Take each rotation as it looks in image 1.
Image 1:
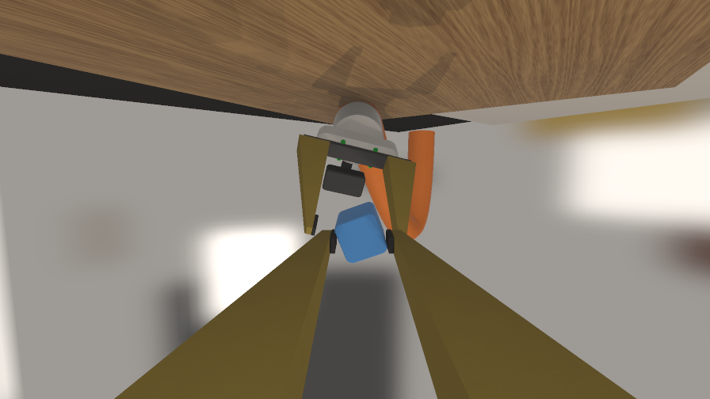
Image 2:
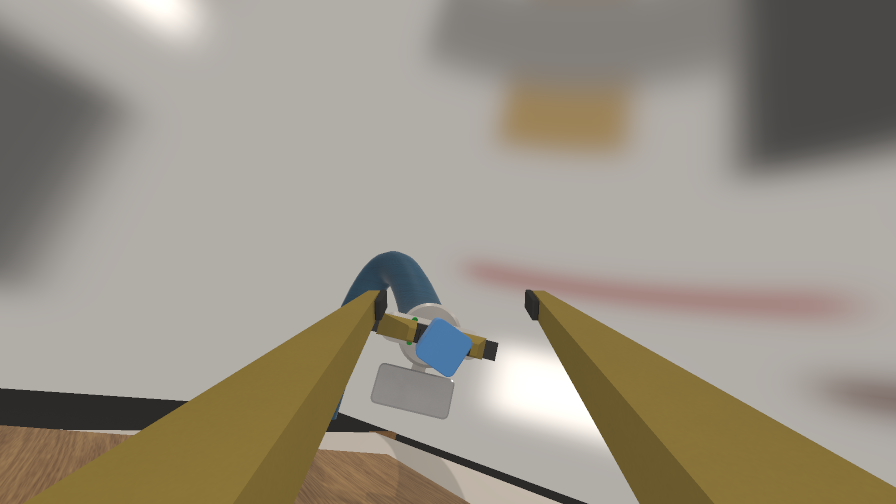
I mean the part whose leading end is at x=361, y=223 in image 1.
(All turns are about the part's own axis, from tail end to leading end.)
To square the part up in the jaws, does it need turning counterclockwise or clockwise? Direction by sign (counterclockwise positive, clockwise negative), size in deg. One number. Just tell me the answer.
-21

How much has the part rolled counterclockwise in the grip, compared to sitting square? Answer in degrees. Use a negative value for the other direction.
21

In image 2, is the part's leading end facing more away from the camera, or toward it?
Toward
